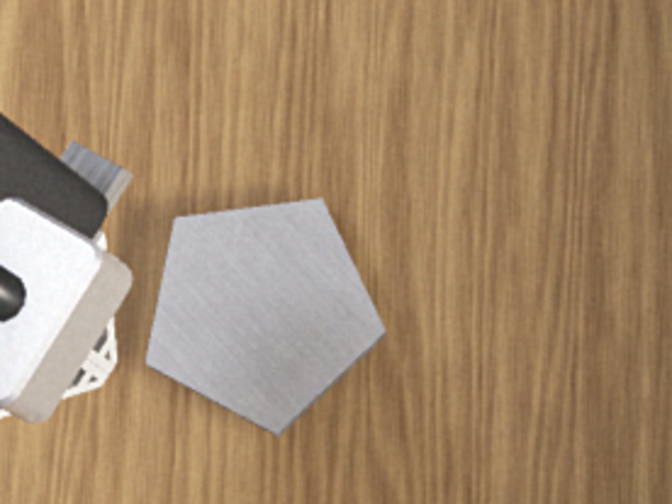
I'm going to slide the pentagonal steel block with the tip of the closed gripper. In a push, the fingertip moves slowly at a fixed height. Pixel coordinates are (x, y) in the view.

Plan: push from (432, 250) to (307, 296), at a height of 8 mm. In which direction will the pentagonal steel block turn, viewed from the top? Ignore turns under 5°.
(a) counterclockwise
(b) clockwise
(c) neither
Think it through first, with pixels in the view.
In the view, it goes mostly left.
The center of mass is at (262, 311).
The push's line passes through the center of mass.
Pushing left, through the center of mass, slides it with almost no turn.
Answer: c
